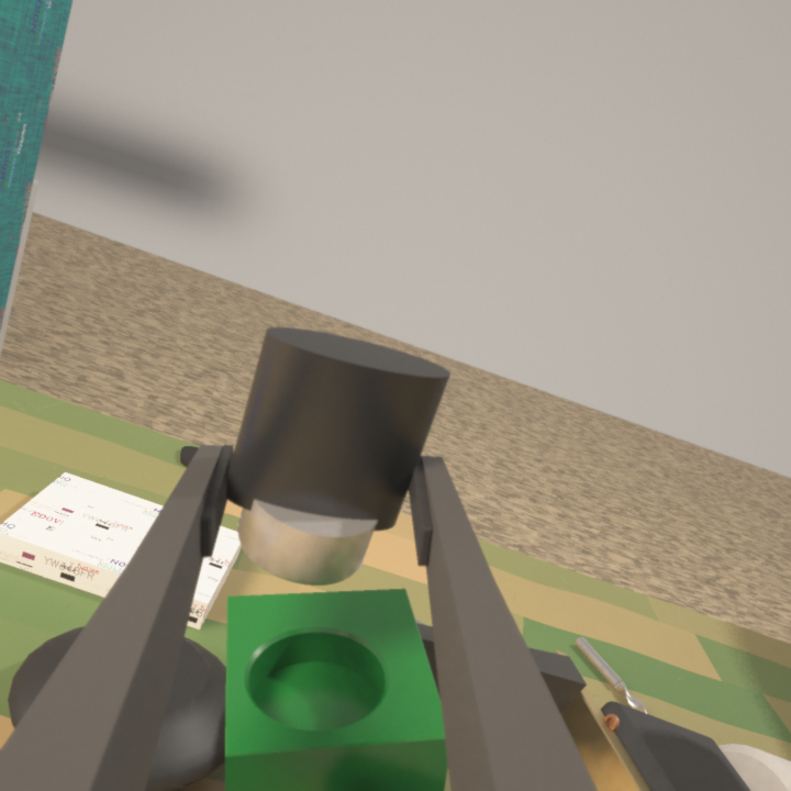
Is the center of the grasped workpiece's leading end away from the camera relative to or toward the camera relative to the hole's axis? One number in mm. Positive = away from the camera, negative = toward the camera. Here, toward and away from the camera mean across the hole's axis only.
11.7
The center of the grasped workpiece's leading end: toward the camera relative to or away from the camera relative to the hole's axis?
Away
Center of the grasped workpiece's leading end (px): [299, 545]
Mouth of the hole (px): [317, 674]
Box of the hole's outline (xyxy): [248, 629, 385, 727]
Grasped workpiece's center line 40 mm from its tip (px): [350, 385]
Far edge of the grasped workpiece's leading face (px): [302, 512]
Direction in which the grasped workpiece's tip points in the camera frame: [-0.30, 0.88, 0.37]
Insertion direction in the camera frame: [-0.08, 0.92, 0.39]
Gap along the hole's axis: 25.7 mm
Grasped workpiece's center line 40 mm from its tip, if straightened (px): [307, 378]
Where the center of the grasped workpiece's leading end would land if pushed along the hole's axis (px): [295, 638]
